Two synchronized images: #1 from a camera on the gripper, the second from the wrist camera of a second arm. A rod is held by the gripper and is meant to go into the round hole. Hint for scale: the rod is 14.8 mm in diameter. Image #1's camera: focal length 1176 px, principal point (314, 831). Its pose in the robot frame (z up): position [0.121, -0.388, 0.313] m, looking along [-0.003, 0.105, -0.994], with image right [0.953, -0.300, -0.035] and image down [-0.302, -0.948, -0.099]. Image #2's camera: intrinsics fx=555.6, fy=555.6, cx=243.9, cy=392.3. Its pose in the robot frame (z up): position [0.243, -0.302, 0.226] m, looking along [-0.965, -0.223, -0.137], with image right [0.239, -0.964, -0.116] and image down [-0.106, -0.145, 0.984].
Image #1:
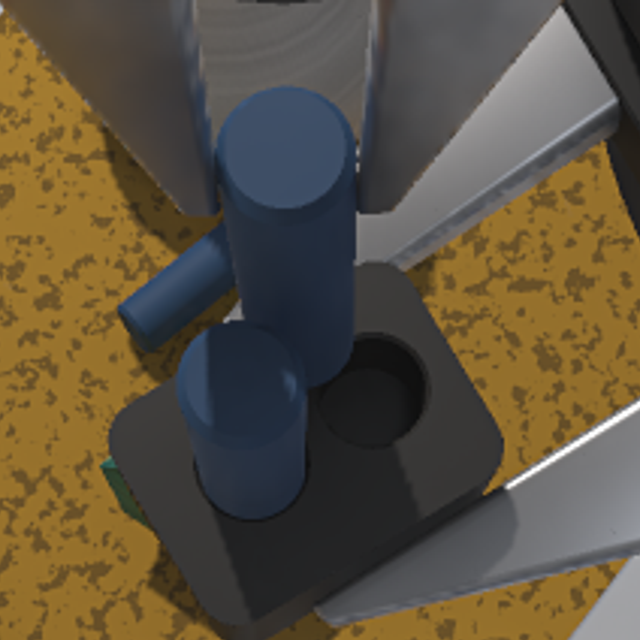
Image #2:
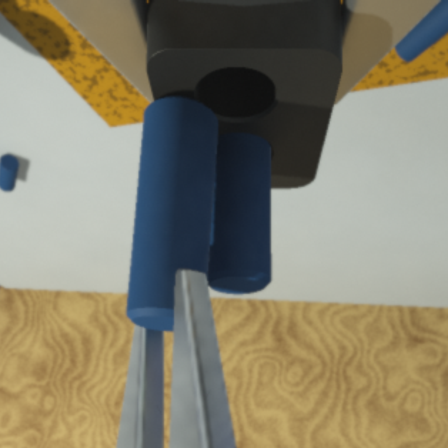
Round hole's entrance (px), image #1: (372, 390)
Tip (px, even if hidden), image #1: (300, 339)
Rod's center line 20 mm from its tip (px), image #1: (294, 263)
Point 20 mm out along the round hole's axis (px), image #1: (383, 330)
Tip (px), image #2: (181, 115)
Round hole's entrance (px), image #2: (236, 96)
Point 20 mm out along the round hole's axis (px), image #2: (236, 196)
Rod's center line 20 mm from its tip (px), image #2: (174, 211)
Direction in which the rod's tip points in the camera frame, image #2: [0.06, -0.99, 0.12]
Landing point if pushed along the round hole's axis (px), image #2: (181, 113)
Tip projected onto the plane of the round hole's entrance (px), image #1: (300, 341)
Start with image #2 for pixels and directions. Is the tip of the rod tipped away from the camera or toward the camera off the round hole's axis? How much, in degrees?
Toward, 1 degree
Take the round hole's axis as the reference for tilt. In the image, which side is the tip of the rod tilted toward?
Right
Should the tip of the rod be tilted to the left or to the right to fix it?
The tip should be tilted to the left.
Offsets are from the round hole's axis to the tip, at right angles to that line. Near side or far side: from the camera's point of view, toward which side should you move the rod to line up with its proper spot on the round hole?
Near side
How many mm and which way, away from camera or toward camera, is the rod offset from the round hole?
5.8 mm away from the camera.
